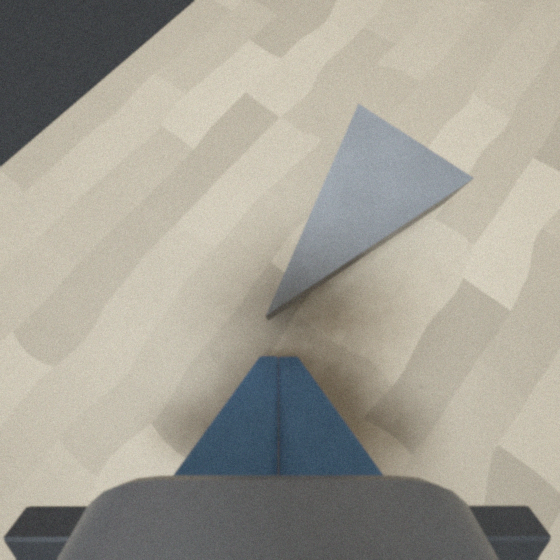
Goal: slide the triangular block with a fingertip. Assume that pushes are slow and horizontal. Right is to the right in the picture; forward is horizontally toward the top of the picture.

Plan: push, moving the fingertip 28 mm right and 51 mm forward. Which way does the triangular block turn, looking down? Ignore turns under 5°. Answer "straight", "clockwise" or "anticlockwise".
clockwise

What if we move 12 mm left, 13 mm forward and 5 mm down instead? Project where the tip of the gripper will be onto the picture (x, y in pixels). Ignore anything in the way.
(250, 330)

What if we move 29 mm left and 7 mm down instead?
(211, 360)

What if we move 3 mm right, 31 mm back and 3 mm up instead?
(287, 449)

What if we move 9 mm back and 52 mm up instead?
(278, 420)
